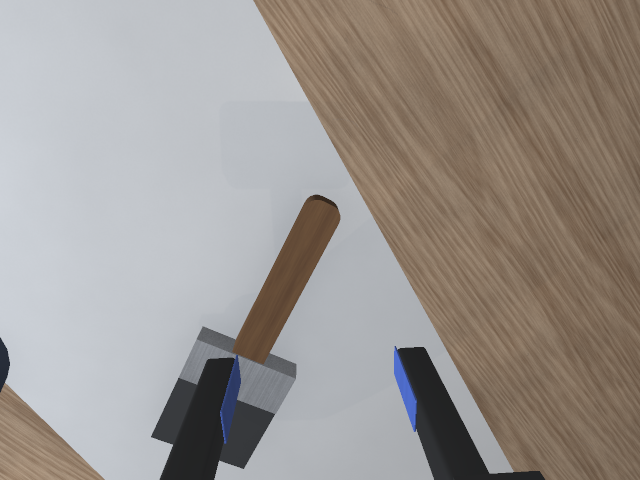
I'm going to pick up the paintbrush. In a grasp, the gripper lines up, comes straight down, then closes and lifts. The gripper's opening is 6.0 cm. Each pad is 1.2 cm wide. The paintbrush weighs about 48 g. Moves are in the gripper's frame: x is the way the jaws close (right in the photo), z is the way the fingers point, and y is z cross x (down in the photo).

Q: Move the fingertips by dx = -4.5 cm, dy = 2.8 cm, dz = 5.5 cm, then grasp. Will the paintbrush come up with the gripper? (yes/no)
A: yes

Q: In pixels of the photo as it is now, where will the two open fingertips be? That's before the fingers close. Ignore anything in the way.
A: (178, 354) and (288, 348)
